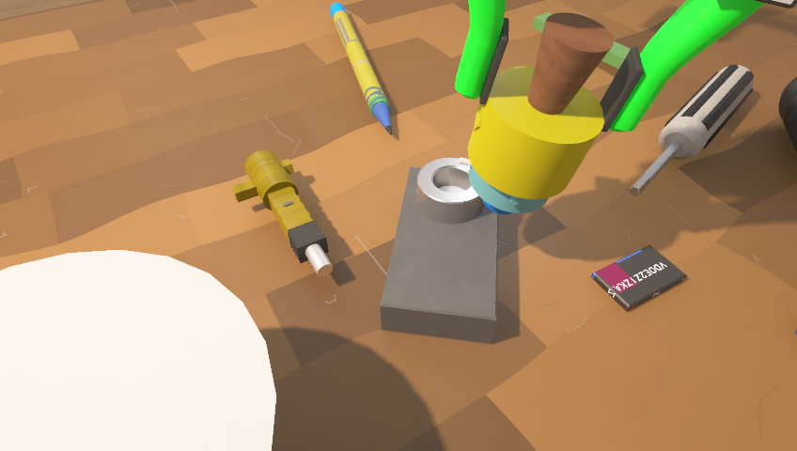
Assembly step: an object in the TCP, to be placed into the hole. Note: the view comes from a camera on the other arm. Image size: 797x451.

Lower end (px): (500, 199)
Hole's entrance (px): (452, 178)
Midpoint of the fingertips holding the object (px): (542, 106)
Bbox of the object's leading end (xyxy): [482, 185, 518, 214]
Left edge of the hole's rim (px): (433, 176)
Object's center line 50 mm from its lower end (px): (559, 74)
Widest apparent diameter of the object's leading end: 38 px
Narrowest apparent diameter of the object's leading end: 27 px
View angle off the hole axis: 50°
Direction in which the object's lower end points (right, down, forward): [-0.15, 0.61, 0.78]
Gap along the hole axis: 0.0014 m
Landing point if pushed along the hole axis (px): (499, 202)
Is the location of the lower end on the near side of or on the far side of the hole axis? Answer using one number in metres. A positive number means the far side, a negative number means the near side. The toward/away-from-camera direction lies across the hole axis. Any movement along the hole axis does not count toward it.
-0.0095
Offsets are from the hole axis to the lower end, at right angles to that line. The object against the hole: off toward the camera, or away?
toward the camera
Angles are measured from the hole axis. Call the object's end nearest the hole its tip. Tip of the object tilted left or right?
Left
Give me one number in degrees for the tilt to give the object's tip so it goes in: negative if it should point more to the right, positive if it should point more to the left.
-10°
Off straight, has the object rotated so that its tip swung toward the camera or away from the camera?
Away from the camera
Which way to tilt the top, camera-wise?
Away from the camera.
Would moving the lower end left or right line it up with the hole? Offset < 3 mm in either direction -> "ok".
Left
